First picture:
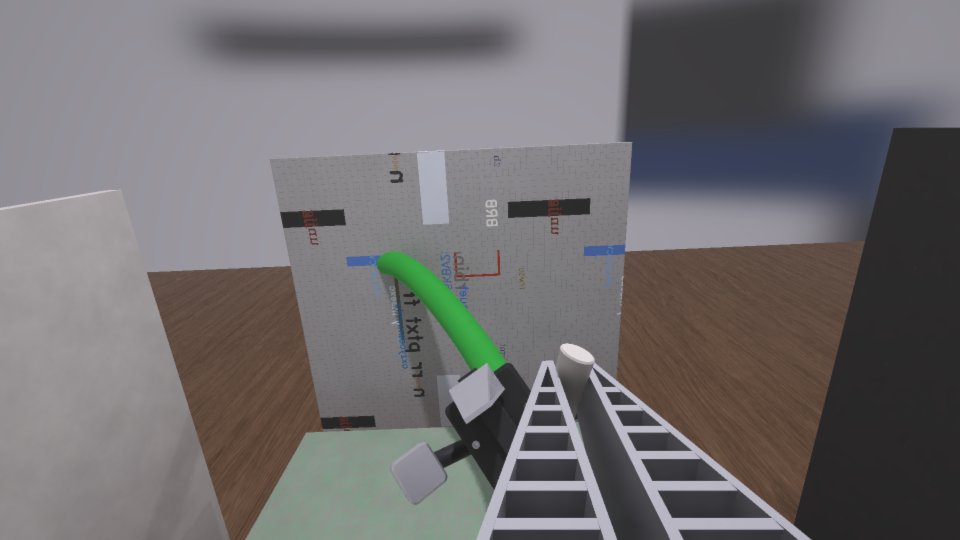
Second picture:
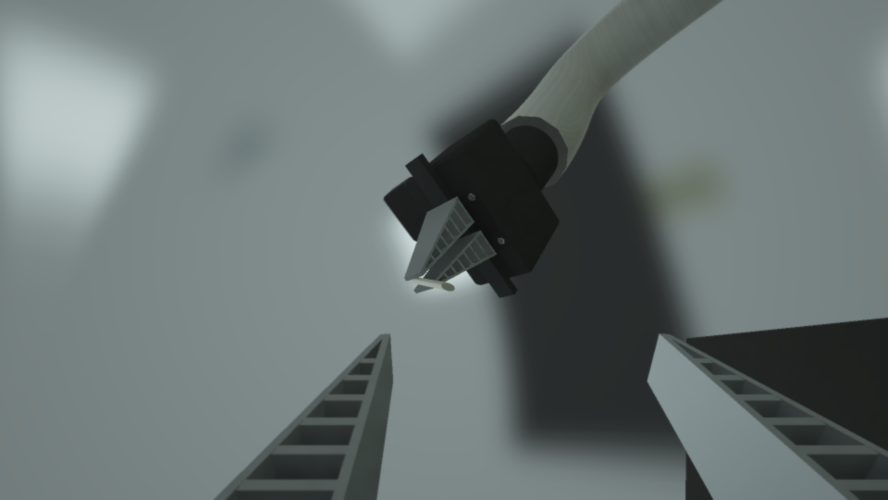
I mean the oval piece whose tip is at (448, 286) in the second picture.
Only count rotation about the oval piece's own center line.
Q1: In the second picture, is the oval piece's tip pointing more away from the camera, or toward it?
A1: toward
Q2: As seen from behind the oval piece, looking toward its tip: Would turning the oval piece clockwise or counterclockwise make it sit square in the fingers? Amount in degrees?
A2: 32° counterclockwise
